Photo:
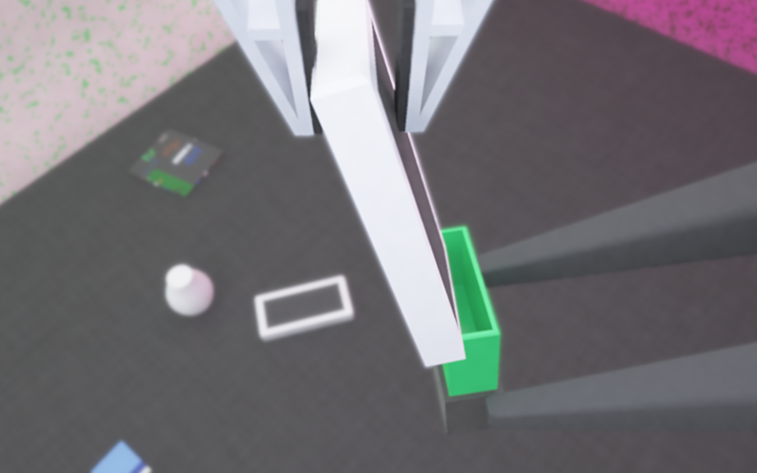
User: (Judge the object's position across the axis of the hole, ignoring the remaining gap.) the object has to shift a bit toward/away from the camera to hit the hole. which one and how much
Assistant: away, 13.4 mm

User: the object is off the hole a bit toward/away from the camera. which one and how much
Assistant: toward, 13.4 mm

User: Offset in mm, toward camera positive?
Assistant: 13.4 mm

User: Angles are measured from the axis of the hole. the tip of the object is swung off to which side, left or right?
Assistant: right

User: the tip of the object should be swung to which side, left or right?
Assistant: left

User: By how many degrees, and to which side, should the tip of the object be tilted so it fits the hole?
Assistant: 10° to the left

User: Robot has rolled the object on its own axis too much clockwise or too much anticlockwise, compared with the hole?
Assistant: clockwise

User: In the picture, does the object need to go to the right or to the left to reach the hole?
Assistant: It needs to go to the right.

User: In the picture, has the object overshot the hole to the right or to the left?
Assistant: It has overshot to the left.

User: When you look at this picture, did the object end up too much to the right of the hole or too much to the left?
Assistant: left
